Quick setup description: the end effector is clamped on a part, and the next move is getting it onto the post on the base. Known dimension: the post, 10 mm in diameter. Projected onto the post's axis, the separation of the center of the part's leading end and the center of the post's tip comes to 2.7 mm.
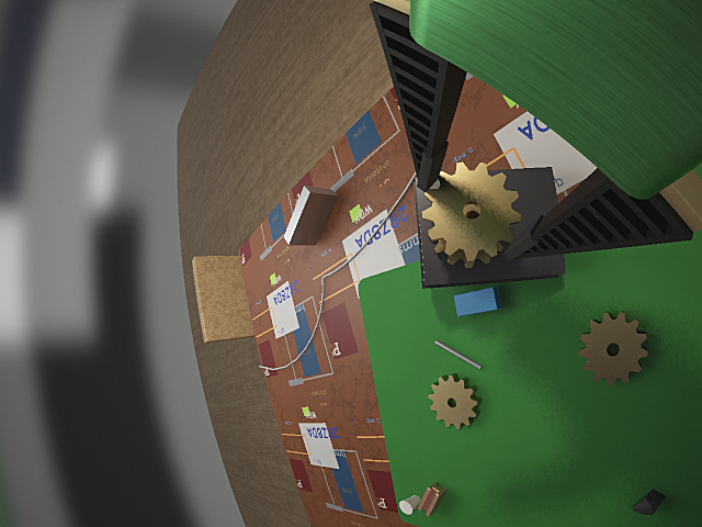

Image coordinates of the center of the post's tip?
(473, 218)
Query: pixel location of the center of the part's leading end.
(471, 212)
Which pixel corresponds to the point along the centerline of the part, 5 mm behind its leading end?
(471, 211)
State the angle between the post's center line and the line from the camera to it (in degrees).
11 degrees
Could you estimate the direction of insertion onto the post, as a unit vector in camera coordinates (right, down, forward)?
[0.24, 0.04, 0.97]
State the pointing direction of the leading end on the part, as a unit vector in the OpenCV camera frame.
[0.29, 0.03, 0.96]
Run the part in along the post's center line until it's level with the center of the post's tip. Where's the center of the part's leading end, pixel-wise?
(470, 213)
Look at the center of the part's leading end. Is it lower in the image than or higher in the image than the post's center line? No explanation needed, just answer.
Higher
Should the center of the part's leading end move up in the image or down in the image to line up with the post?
Down
